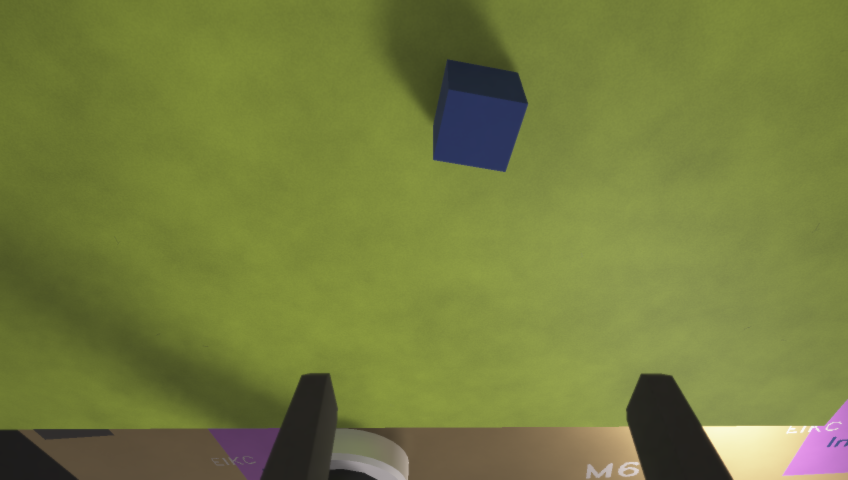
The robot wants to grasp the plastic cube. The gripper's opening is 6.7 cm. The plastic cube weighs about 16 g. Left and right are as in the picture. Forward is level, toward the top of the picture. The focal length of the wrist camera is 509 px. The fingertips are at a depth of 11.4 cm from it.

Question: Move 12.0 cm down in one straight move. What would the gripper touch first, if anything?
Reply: The table
